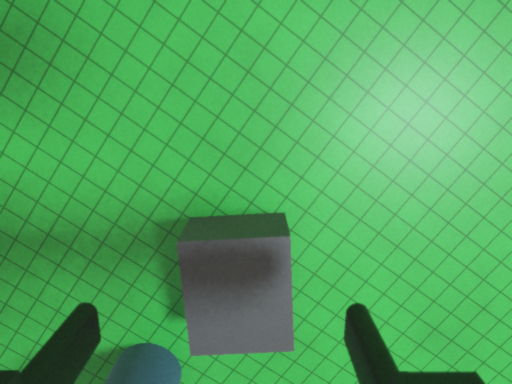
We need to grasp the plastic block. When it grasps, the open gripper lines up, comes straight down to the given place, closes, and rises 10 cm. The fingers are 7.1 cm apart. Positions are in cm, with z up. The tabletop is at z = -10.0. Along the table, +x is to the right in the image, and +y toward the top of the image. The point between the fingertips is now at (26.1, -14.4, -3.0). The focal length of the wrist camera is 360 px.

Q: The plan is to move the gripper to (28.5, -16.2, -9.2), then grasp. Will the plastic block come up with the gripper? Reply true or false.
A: false

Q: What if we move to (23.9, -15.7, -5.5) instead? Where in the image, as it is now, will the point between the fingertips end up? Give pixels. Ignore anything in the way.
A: (171, 313)
